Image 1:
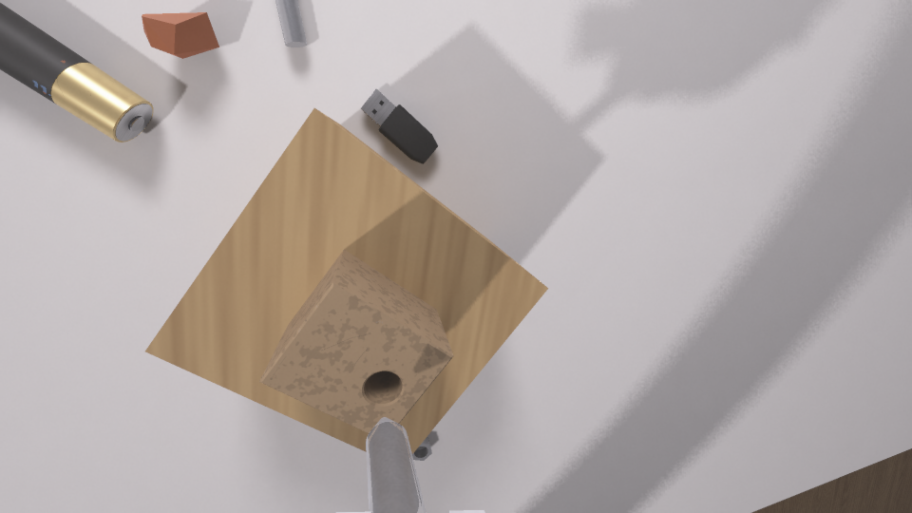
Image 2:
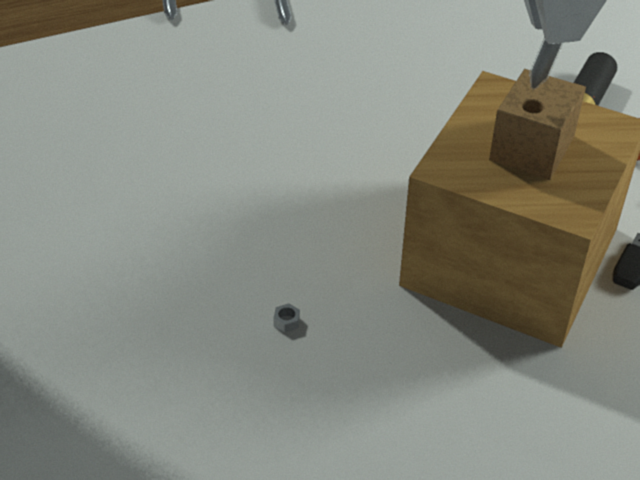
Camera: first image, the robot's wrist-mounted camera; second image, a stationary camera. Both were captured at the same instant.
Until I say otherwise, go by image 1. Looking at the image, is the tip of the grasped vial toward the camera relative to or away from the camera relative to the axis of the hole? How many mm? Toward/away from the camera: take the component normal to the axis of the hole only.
Away, 1.6 mm
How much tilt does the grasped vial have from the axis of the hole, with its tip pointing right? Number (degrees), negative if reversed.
-4
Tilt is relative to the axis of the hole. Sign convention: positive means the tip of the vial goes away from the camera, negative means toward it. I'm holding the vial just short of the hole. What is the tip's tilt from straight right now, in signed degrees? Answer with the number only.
10
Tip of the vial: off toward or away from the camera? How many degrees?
Away, 10°
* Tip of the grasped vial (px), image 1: (384, 421)
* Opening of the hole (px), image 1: (383, 388)
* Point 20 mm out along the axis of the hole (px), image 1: (384, 445)
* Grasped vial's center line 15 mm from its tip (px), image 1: (389, 460)
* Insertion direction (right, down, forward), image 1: [-0.20, -0.27, 0.94]
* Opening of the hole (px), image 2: (532, 106)
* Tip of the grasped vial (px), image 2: (532, 88)
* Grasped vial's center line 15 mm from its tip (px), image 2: (543, 63)
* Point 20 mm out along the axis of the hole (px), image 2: (539, 72)
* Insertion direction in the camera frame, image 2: [-0.01, 0.70, 0.71]
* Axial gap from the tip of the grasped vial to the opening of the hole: 10.8 mm
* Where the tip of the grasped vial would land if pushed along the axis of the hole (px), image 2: (529, 106)
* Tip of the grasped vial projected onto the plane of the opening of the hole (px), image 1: (383, 393)
